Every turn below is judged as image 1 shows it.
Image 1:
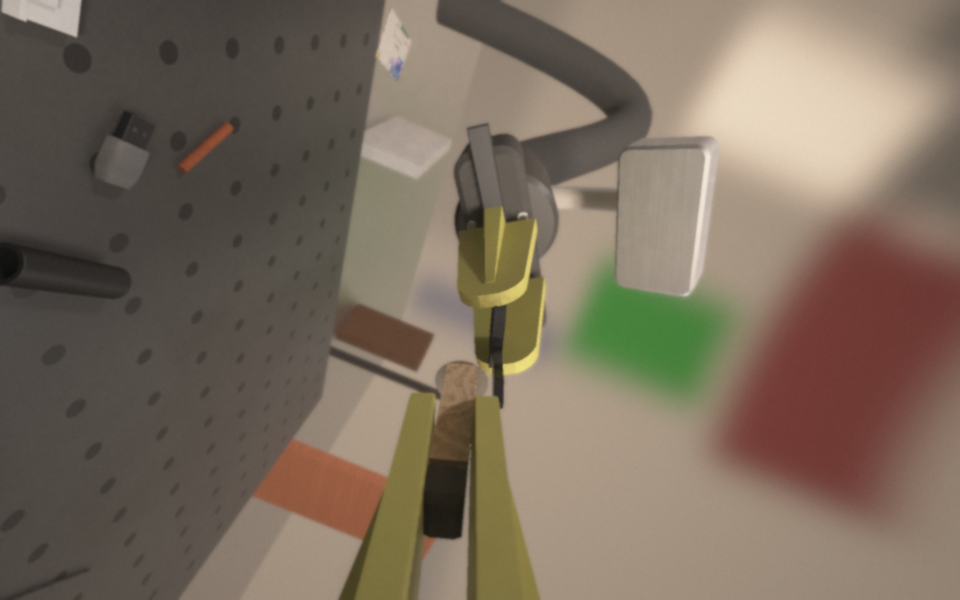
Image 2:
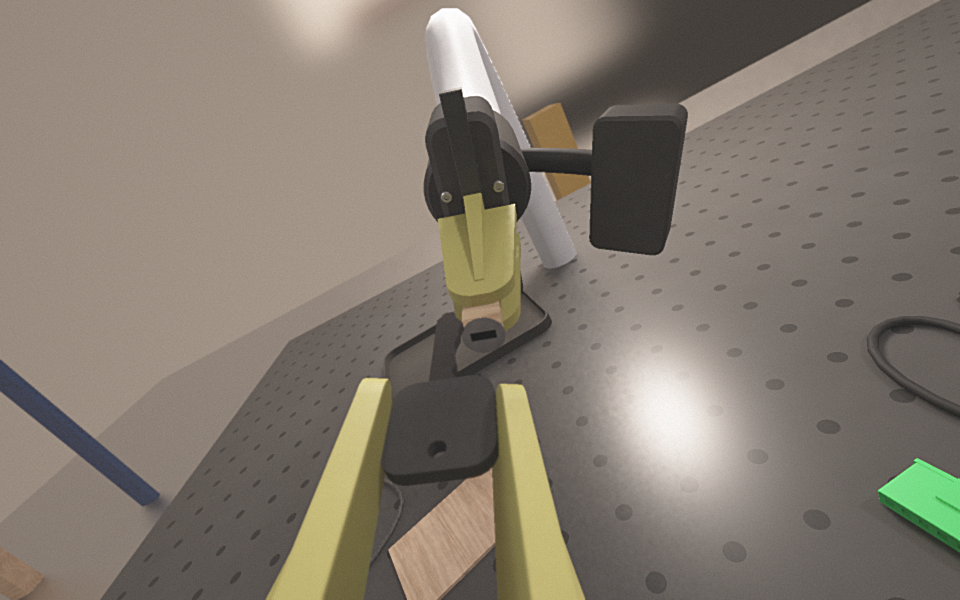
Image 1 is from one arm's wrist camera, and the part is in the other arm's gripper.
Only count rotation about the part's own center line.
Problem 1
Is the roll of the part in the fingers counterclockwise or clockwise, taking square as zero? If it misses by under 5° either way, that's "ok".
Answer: clockwise
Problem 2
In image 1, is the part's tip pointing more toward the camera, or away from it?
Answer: toward
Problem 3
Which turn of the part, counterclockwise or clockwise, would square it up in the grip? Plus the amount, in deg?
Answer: counterclockwise, 16°
